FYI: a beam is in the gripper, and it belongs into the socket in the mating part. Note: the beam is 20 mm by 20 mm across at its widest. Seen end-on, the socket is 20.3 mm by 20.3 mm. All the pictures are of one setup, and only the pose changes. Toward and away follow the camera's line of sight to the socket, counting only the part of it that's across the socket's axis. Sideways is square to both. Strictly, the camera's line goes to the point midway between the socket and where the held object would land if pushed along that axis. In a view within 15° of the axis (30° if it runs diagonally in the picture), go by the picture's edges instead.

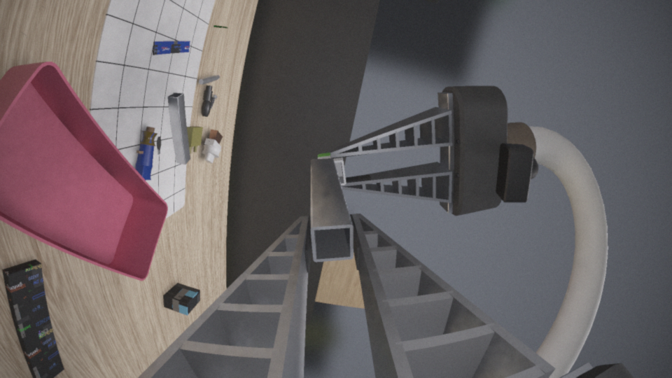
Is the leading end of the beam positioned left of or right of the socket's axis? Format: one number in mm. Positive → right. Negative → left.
-7.8
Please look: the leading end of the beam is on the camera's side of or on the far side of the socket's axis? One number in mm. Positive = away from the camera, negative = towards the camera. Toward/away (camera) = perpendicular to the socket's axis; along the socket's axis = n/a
-5.5
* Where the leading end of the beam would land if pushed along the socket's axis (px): (322, 168)
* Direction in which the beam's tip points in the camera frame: [-0.09, -0.35, 0.93]
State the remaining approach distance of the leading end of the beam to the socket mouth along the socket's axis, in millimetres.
Unclear from this far: roughly 0 to 13 mm. A closer look would help.

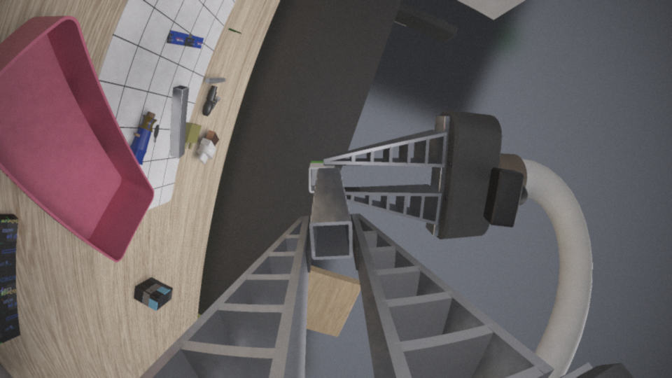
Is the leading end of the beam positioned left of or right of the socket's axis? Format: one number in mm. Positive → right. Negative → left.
6.2
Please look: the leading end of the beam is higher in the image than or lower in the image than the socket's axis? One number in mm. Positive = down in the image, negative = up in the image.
-1.8
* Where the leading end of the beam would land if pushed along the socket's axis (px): (329, 178)
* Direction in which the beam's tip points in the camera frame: [-0.04, -0.27, 0.96]
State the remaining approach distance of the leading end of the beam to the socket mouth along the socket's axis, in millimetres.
Unclear when looking along the axis: roughly 0 to 13 mm. A side view would help.

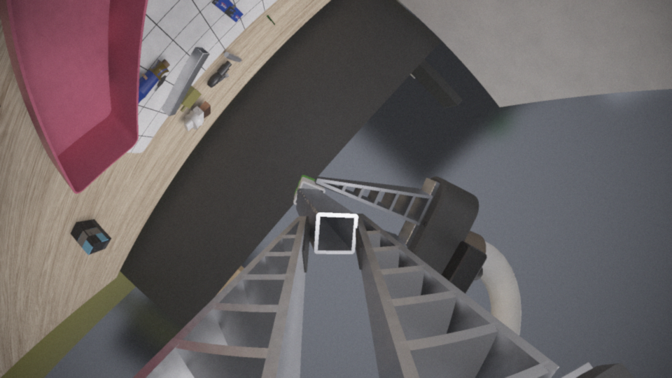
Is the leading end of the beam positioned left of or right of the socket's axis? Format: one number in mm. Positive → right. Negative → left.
-1.8
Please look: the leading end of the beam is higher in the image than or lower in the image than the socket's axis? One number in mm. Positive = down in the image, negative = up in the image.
0.3
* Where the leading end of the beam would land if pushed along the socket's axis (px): (307, 197)
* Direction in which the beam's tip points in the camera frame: [-0.21, -0.09, 0.97]
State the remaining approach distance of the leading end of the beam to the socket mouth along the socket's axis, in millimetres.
Unclear when looking along the axis: roughly 0 to 20 mm. A side view would help.

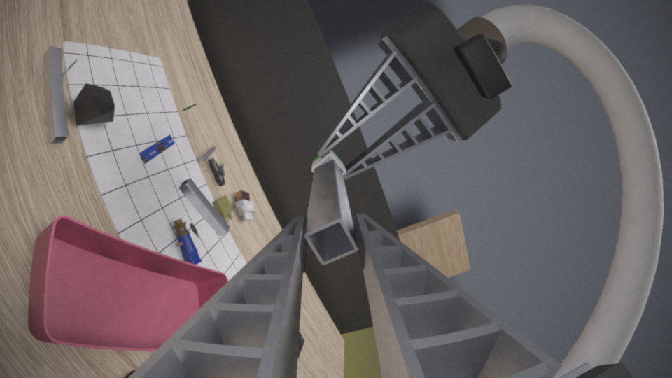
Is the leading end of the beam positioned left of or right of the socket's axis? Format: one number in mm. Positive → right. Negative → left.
0.1
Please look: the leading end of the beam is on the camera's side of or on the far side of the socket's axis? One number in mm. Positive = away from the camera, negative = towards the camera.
0.0
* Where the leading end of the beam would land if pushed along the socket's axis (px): (328, 170)
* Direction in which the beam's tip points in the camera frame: [-0.04, -0.32, 0.95]
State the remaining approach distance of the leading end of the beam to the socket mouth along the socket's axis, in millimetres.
Unclear from this far: roughly 0 to 20 mm. A closer look would help.

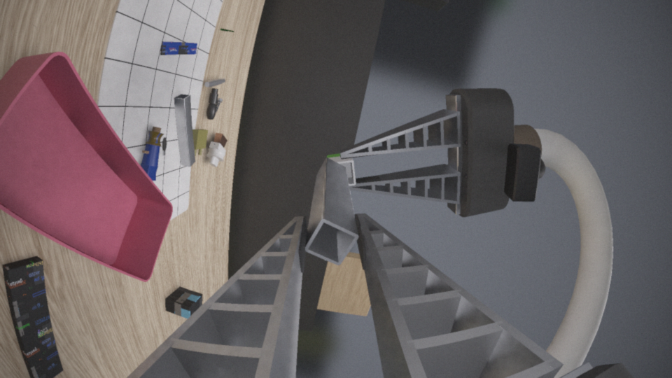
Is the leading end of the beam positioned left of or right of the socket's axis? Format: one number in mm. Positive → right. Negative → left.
-9.1
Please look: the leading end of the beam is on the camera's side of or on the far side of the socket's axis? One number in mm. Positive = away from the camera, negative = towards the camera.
-4.4
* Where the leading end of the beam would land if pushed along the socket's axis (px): (331, 171)
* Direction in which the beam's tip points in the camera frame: [-0.02, -0.33, 0.94]
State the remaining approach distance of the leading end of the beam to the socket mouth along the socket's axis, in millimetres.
Unclear from this far: roughly 0 to 13 mm. A closer look would help.

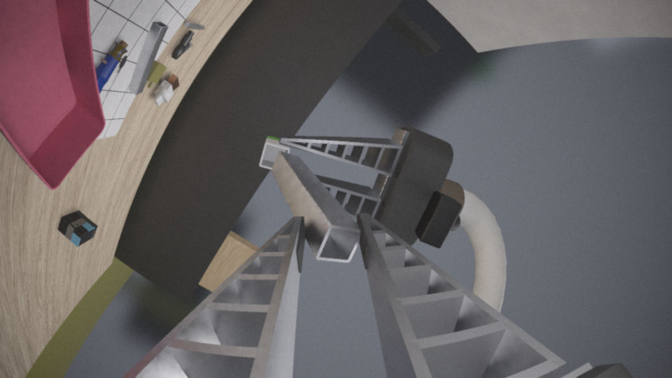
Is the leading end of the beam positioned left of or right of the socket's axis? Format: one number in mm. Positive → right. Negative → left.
10.0
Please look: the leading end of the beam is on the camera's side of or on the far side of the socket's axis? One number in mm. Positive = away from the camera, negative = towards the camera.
1.1
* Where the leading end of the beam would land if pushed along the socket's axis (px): (285, 158)
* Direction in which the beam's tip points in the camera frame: [-0.38, -0.39, 0.84]
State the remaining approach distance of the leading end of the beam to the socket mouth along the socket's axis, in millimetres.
Unclear from this far: roughly 2 to 28 mm. A closer look would help.

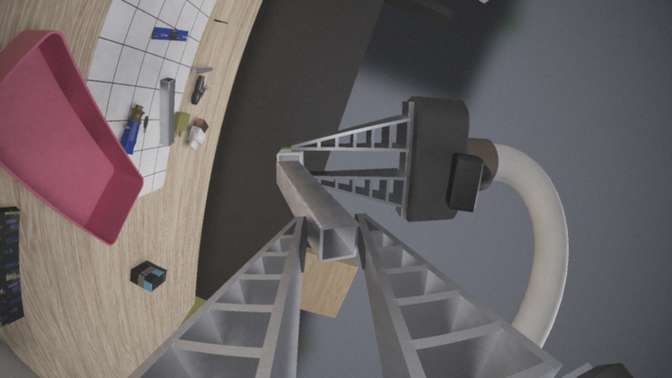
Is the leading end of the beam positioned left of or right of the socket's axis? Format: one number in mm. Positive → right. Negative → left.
1.2
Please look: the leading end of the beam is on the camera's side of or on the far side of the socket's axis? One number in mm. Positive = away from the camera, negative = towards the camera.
-1.5
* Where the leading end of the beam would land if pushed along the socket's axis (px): (291, 164)
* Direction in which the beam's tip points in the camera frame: [-0.36, -0.33, 0.87]
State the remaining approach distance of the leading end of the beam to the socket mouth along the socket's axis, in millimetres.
Unclear from this far: roughly 10 to 38 mm. A closer look would help.

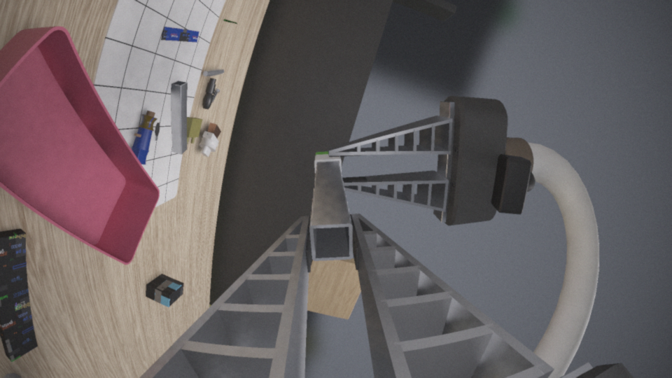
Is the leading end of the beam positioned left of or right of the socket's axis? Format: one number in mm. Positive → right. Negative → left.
0.0
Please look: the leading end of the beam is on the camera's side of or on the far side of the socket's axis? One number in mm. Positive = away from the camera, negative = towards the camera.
0.0
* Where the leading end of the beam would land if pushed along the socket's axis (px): (328, 172)
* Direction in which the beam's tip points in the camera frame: [-0.04, -0.32, 0.95]
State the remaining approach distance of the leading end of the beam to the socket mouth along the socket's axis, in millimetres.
Unclear from this far: roughly 0 to 12 mm. A closer look would help.
